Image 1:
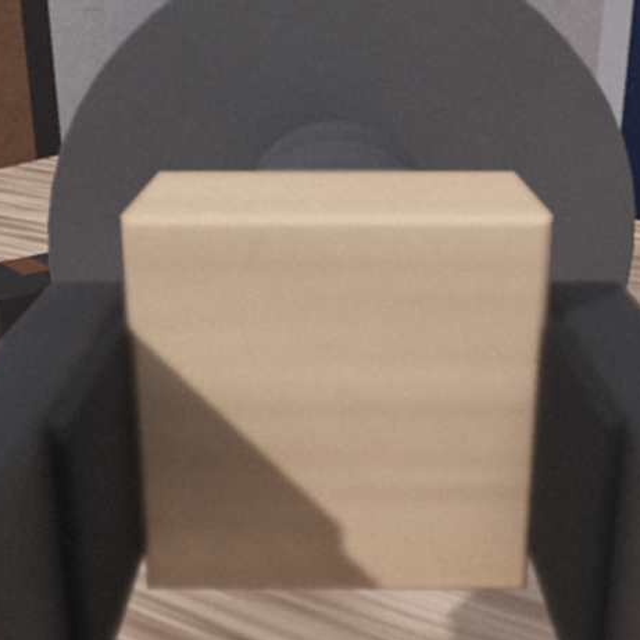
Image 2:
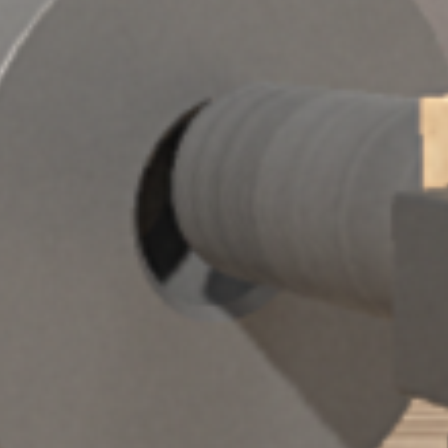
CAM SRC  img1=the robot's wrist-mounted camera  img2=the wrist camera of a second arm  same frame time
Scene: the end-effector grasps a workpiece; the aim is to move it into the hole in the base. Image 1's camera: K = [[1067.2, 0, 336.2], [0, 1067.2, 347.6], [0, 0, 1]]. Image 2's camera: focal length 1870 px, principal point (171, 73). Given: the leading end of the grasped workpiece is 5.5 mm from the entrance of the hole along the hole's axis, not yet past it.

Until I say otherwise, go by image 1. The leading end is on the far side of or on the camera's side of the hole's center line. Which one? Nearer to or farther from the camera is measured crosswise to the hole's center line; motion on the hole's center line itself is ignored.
Camera's side

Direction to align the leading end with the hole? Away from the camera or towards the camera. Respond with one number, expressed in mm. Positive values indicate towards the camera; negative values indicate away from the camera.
-4.9

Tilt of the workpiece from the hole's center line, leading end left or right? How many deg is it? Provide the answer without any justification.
3° right

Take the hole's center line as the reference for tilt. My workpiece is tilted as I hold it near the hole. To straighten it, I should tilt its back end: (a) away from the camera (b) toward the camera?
a

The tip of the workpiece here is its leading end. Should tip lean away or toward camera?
toward
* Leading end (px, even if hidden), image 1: (336, 211)
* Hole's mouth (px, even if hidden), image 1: (335, 235)
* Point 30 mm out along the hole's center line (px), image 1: (352, 299)
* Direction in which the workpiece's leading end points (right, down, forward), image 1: [0.00, -0.33, 0.94]
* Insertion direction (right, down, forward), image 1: [-0.07, -0.37, 0.93]
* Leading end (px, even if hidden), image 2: (251, 179)
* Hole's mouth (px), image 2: (227, 209)
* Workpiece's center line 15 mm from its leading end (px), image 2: (316, 191)
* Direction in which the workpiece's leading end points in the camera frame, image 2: [-0.51, -0.06, 0.86]
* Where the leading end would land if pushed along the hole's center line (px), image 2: (227, 173)
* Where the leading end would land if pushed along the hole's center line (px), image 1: (334, 202)
